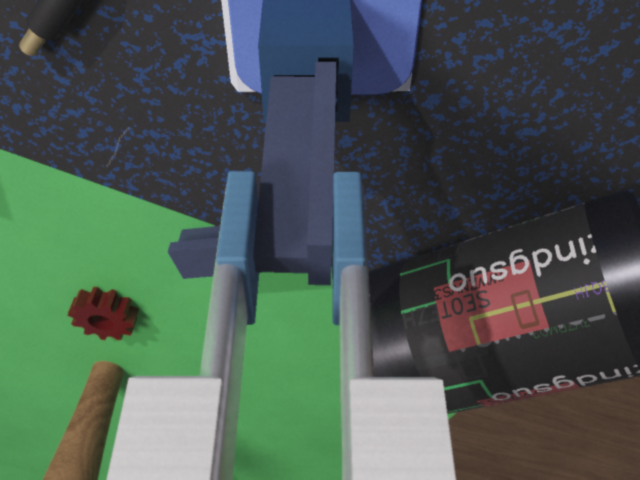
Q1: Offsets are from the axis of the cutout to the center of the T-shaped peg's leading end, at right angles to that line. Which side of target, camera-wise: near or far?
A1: Near.

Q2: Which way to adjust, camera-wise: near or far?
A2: Far.

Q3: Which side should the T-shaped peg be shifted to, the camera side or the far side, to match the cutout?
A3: The far side, 1 mm.

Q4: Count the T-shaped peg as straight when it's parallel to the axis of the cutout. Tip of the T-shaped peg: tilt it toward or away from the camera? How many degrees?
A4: Away, 9°

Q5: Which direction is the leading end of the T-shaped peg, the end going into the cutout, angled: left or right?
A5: right

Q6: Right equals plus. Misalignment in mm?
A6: -1 mm
